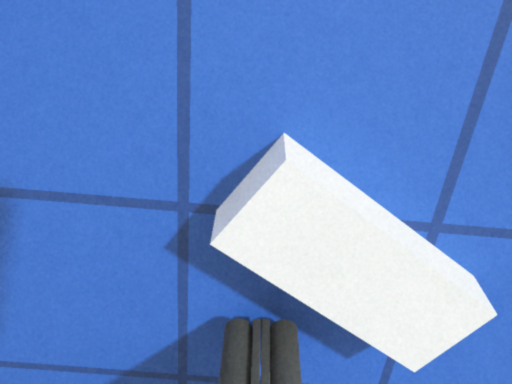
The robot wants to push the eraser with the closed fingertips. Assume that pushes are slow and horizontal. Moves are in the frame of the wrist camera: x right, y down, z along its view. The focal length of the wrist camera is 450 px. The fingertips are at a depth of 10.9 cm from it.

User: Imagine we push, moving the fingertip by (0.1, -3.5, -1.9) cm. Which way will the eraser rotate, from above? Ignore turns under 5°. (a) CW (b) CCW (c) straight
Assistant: a

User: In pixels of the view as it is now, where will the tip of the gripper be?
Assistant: (265, 199)

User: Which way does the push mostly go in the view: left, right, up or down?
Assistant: up
